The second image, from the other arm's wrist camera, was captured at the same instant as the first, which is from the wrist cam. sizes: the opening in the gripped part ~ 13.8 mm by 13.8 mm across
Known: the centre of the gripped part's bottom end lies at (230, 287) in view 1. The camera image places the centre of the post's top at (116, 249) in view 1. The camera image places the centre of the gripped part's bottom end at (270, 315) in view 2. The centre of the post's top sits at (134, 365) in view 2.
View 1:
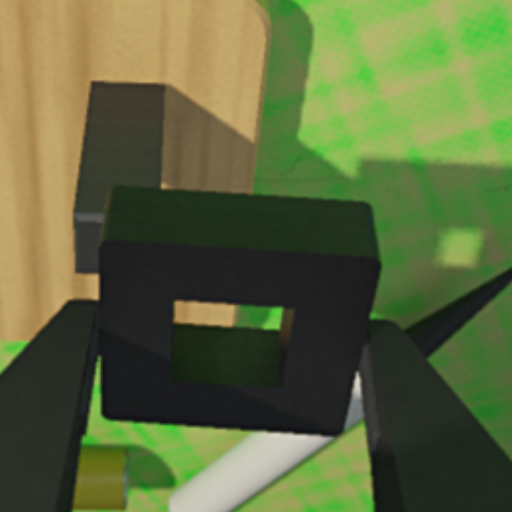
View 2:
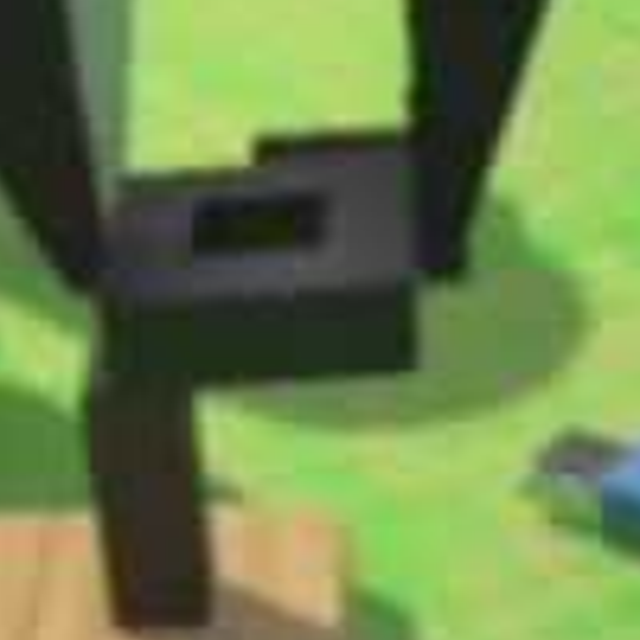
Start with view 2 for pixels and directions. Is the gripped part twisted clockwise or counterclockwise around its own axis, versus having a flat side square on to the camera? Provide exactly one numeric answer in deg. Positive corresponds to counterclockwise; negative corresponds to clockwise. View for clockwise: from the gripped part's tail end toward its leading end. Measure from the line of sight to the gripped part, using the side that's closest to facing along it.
-6
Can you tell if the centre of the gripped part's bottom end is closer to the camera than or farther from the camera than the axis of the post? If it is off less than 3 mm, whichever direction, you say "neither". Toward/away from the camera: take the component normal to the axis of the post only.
neither
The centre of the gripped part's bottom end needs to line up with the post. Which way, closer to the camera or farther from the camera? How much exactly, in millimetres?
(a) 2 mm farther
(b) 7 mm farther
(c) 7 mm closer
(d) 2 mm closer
a
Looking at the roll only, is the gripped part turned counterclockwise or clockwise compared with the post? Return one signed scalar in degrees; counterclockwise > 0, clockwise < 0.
0
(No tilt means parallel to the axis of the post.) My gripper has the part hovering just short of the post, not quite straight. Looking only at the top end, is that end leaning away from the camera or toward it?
Away from the camera.
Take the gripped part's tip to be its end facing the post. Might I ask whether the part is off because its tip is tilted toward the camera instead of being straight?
Yes
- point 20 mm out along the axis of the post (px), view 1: (105, 371)
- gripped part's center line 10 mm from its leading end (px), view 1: (229, 346)
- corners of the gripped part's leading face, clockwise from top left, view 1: (107, 182), (374, 200), (336, 378), (108, 362)
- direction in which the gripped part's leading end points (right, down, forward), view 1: [0.07, -0.62, 0.78]
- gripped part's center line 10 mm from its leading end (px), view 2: (259, 223)
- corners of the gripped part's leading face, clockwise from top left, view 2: (134, 261), (421, 239), (421, 376), (106, 399)
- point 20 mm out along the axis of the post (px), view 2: (111, 187)
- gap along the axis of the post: 6 mm
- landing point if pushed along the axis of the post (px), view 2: (274, 363)
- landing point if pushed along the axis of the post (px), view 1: (229, 257)
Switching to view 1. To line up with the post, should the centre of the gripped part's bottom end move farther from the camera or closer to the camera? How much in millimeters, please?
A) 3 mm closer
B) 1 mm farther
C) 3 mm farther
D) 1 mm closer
D
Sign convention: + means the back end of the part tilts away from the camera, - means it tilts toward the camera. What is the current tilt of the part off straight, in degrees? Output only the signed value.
-3
